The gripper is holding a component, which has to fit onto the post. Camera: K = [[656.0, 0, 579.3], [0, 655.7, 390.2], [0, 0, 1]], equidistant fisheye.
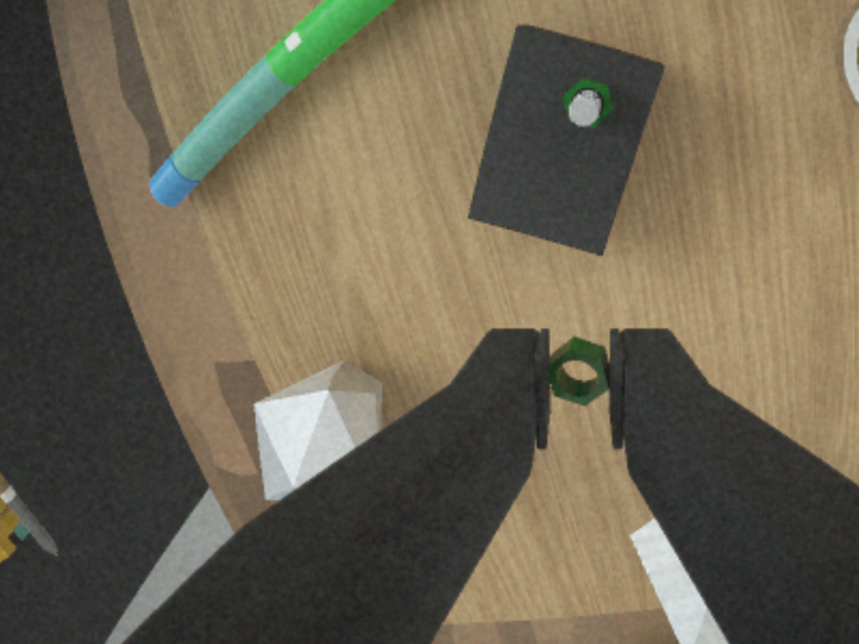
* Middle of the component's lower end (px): [582, 363]
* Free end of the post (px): [583, 111]
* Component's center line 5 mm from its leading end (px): [577, 378]
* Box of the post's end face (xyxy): [568, 97, 598, 126]
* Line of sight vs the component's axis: 32°
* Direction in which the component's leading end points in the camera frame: [0.17, -0.54, 0.82]
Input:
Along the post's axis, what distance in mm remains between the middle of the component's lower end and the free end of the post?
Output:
Unclear when looking along the axis: probably 19 to 33 mm. A side view would settle it.
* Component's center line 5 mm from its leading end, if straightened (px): [580, 378]
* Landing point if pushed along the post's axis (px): [590, 294]
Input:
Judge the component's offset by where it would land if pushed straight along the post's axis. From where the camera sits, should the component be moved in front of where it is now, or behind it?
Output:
in front
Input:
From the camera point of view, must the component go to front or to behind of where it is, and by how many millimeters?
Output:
To front, 37.9 mm
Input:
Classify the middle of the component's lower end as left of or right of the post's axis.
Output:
Right
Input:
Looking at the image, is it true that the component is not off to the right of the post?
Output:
No
